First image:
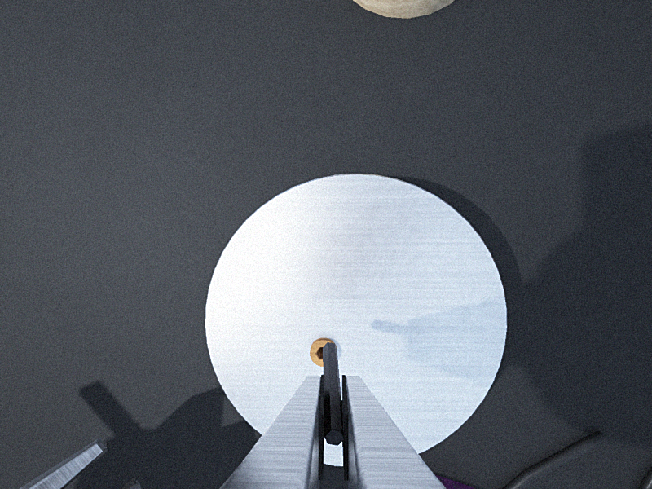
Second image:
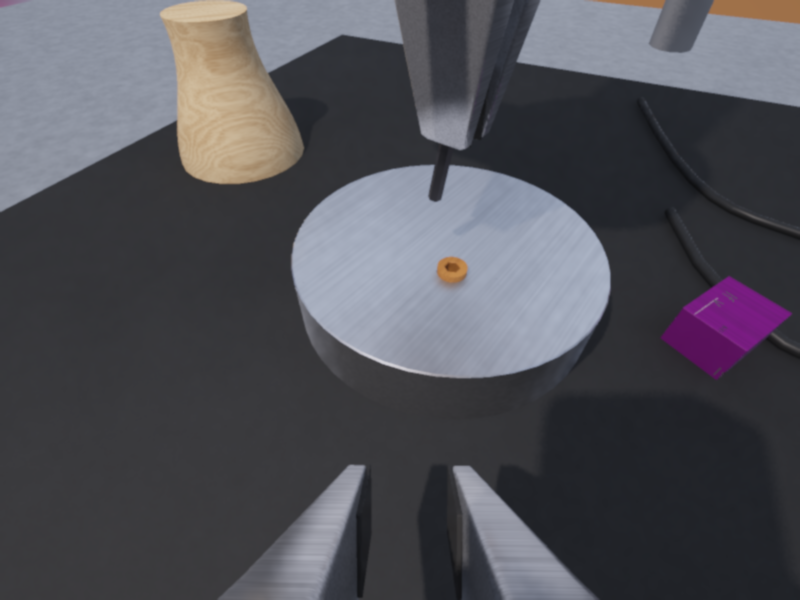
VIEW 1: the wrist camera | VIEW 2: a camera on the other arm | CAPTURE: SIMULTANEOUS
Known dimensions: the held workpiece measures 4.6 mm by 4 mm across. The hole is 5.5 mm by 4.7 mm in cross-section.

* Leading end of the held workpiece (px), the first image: (329, 348)
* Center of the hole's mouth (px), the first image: (323, 353)
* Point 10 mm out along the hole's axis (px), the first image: (322, 365)
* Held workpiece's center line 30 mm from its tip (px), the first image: (333, 417)
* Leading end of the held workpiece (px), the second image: (434, 198)
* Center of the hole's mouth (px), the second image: (452, 266)
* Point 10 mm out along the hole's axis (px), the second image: (455, 244)
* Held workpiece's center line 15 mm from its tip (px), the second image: (443, 157)
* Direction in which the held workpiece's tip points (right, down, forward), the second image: [-0.12, 0.64, 0.76]
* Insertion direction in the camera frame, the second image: [-0.01, 0.68, 0.73]
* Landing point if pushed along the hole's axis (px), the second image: (430, 249)
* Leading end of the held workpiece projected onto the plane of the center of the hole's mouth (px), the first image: (330, 324)

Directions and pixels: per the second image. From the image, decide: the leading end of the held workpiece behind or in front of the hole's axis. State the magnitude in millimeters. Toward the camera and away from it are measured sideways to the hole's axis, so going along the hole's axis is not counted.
Behind, 8 mm

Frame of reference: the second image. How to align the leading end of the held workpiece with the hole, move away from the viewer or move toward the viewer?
Toward

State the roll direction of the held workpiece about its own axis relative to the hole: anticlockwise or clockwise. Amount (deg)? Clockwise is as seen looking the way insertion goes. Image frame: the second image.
Clockwise, 12°

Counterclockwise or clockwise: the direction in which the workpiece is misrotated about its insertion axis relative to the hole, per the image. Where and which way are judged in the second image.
clockwise

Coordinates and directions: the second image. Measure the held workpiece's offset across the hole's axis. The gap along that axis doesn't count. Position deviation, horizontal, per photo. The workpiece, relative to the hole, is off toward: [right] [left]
Left

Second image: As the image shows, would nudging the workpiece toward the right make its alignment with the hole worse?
No

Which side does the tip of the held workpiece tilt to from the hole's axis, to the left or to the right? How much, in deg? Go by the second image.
Left, 7°

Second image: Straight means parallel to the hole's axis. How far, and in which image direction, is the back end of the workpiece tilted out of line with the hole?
7° to the right

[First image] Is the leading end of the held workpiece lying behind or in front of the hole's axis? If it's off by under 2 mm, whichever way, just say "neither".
In front

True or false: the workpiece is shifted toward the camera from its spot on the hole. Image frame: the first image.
True
